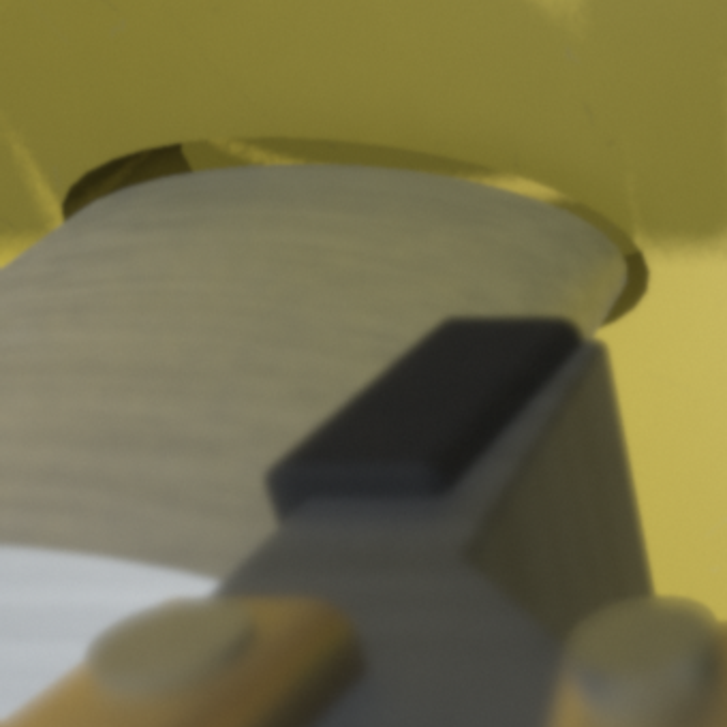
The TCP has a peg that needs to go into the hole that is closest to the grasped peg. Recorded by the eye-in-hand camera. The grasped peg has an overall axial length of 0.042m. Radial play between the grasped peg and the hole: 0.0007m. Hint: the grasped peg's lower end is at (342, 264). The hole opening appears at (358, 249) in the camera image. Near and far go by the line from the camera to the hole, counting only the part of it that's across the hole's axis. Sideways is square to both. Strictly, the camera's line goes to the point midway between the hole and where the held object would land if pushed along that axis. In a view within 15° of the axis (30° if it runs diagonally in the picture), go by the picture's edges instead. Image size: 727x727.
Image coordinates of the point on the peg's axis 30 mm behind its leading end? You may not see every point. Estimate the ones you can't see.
(102, 515)

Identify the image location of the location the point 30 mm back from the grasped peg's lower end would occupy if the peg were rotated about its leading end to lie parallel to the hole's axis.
(91, 491)

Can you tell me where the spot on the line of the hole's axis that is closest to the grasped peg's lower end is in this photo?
(341, 264)

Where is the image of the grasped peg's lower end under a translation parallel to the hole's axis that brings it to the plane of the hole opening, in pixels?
(359, 249)

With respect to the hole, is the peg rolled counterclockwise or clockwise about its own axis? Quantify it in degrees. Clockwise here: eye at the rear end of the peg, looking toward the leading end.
Counterclockwise, 5°

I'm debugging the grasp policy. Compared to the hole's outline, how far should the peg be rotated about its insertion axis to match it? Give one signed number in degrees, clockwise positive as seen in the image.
5°

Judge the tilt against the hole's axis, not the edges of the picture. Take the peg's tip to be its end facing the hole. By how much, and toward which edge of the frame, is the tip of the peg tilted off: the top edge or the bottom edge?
2° toward the top edge

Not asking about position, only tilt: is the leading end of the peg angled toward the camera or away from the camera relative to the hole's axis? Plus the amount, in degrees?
Toward, 2°

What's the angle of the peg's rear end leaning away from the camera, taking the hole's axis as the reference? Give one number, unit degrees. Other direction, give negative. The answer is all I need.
2
